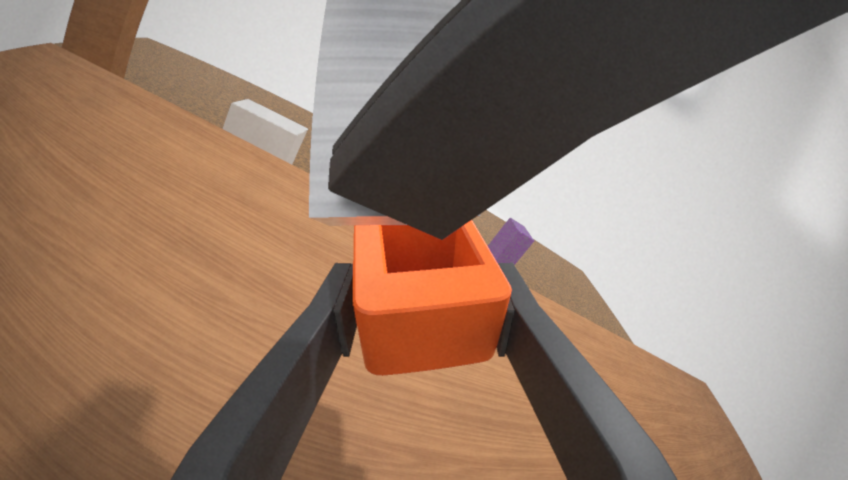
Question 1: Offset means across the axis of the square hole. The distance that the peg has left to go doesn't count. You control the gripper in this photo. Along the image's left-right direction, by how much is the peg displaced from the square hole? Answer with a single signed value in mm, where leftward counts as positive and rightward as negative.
+9 mm

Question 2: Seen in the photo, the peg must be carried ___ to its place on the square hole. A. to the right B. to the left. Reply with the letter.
A

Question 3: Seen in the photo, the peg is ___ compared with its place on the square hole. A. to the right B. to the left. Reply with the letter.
B

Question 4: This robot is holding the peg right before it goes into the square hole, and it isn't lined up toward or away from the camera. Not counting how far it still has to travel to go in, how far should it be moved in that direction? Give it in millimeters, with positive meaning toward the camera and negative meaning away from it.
-38 mm

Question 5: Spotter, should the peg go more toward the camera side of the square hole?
No

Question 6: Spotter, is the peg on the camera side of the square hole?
Yes

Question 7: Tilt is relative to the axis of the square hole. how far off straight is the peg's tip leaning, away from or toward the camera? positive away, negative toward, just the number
-33°

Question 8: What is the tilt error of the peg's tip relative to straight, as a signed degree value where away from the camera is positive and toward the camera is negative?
-33°
